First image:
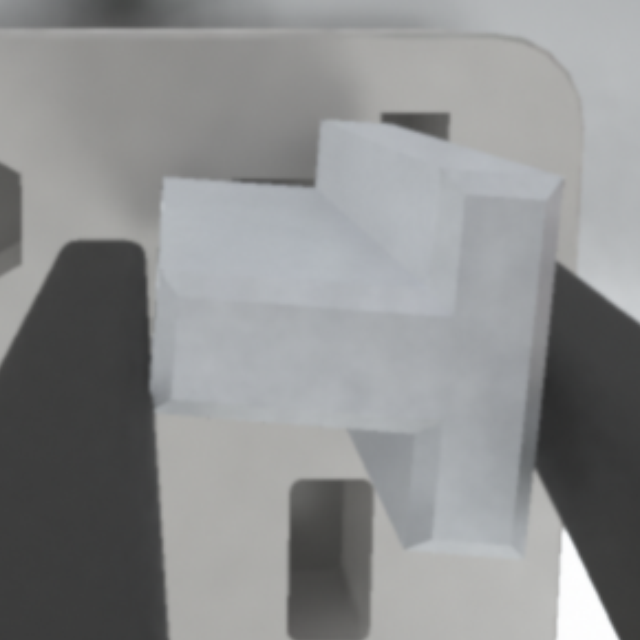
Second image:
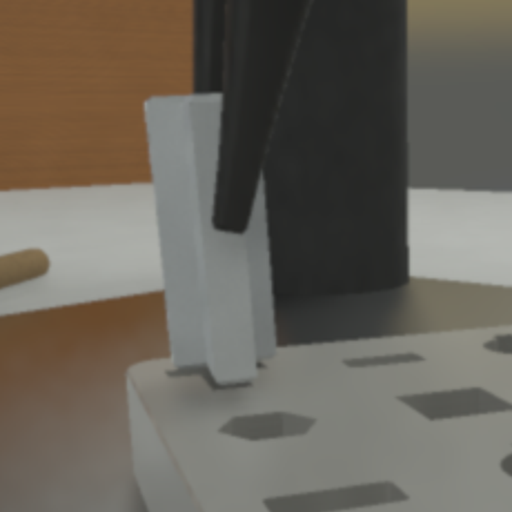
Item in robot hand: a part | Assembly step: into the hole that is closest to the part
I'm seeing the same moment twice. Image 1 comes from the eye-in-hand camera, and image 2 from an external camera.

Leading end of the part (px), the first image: (269, 224)
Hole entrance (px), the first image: (338, 219)
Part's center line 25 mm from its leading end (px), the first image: (294, 267)
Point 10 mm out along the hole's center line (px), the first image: (357, 237)
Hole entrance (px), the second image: (223, 376)
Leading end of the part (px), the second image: (229, 370)
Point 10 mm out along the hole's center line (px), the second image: (220, 330)
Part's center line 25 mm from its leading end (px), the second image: (218, 251)
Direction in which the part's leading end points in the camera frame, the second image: [0.05, 0.96, 0.27]
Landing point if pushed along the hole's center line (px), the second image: (230, 384)
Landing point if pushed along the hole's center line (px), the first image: (265, 219)

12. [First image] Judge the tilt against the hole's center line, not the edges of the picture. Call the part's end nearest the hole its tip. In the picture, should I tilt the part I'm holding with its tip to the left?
Yes

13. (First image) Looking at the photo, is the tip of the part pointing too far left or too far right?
It's pointing too far right.

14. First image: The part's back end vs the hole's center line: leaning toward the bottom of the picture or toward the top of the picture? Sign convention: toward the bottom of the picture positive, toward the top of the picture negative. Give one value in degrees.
-2

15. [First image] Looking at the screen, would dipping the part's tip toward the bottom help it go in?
No

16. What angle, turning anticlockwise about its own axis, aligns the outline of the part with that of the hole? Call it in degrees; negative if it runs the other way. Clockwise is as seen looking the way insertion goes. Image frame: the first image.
4

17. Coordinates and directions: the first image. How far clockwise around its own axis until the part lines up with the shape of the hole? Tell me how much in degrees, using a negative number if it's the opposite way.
-4

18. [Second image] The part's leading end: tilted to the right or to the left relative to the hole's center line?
Right

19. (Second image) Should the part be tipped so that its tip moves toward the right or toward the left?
Its tip should move toward the left.

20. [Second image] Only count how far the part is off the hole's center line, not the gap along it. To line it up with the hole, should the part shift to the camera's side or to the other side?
the other side

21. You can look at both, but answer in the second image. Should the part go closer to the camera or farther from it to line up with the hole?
Farther
